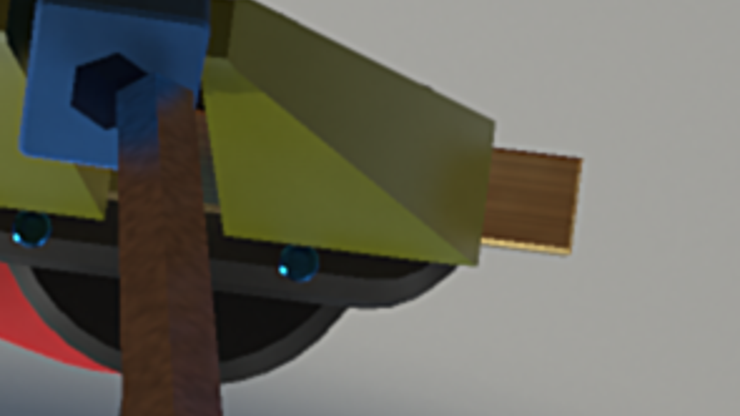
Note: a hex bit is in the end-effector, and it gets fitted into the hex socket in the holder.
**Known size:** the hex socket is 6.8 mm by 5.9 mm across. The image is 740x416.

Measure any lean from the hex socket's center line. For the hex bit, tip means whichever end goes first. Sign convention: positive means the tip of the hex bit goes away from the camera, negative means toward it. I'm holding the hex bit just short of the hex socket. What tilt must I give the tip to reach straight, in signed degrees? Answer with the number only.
-1.5
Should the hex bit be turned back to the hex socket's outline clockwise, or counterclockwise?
clockwise
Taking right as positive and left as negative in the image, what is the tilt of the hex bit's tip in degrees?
-2.4°
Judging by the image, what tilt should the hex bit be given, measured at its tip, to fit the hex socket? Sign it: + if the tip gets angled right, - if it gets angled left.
2.4°
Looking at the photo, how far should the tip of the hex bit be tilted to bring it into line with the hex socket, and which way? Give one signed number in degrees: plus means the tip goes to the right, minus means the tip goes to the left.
2.4°
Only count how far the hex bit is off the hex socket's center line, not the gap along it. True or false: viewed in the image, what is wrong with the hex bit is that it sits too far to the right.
True
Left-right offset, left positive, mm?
-3.3 mm
